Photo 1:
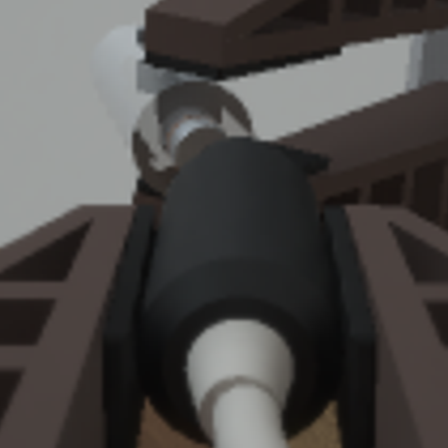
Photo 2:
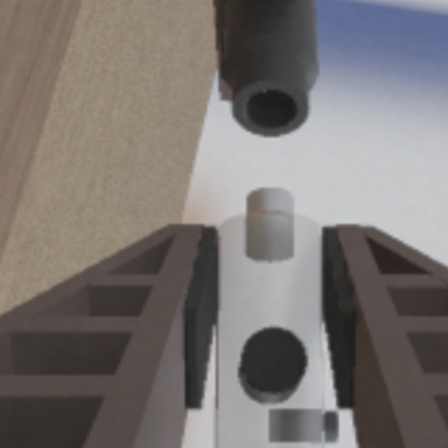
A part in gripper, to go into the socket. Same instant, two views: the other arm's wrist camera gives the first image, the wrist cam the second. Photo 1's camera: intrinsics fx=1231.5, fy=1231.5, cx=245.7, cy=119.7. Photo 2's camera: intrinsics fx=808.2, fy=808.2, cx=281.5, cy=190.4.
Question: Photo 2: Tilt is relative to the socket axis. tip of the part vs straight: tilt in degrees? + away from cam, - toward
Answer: -15°
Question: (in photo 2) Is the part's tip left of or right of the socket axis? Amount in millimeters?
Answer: left, 0.1 mm
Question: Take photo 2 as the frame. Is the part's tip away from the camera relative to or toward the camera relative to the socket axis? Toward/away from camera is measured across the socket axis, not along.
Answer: away
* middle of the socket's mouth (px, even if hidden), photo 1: (240, 191)
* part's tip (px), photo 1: (203, 154)
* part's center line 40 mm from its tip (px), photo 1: (135, 70)
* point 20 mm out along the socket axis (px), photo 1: (240, 137)
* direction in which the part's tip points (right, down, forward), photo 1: [0.26, 0.25, -0.93]
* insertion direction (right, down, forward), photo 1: [0.00, 0.24, -0.97]
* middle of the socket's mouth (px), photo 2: (270, 109)
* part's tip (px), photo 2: (270, 196)
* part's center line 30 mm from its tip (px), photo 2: (269, 436)
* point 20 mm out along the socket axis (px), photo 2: (270, 226)
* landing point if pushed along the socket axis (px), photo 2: (270, 129)
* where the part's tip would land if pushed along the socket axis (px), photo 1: (199, 188)
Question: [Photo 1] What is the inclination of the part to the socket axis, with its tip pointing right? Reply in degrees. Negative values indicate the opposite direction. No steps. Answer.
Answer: 15
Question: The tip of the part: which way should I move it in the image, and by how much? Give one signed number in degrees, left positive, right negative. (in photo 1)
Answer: 15°
